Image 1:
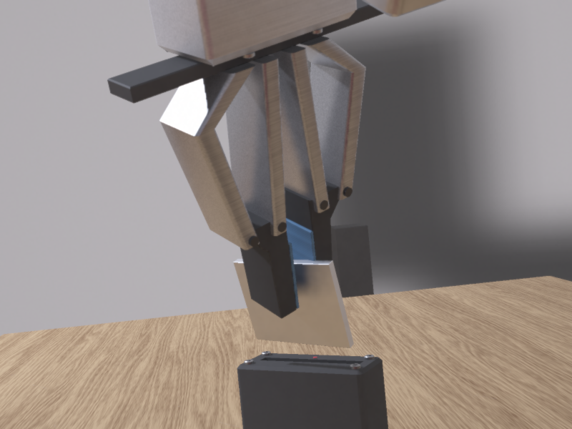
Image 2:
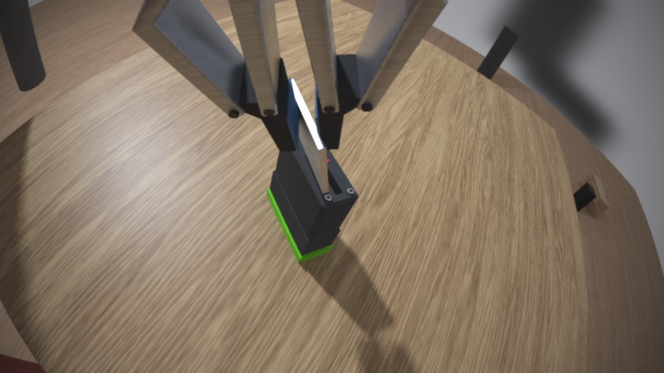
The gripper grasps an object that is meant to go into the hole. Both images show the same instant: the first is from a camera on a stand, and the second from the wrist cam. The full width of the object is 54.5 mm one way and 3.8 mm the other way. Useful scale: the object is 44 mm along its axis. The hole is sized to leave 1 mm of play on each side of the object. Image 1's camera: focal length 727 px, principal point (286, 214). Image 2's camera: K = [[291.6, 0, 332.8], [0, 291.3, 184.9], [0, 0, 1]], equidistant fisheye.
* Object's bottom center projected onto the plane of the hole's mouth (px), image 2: (306, 170)
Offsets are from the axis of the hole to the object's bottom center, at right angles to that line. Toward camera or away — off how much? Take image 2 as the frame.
11.9 mm toward the camera.
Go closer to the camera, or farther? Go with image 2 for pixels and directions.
Farther.
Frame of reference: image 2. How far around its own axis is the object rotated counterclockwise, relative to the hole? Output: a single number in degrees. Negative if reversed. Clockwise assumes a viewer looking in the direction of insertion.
-6
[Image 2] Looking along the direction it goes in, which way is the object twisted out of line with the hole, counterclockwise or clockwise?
It's twisted 6° clockwise out of line.
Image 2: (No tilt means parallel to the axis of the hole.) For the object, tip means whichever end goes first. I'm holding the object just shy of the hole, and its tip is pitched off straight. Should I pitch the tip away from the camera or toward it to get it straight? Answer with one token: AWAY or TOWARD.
TOWARD
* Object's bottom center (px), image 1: (303, 341)
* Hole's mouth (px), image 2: (320, 162)
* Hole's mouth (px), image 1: (310, 360)
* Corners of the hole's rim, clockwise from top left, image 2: (300, 135), (307, 134), (343, 192), (335, 194)
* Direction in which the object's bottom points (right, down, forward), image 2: [0.01, 0.49, 0.87]
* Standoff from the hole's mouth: 13.0 mm
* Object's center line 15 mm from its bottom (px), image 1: (296, 315)
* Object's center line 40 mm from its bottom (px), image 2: (305, 115)
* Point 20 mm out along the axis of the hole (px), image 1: (306, 321)
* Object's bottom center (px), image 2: (310, 157)
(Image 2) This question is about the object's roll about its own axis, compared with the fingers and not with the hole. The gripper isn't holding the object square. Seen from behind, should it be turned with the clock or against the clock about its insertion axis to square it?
It should be turned with the clock.
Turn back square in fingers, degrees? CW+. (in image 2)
+19°
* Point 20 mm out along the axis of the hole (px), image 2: (328, 142)
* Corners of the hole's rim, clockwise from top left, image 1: (259, 360), (265, 357), (363, 361), (359, 364)
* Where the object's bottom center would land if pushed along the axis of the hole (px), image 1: (305, 367)
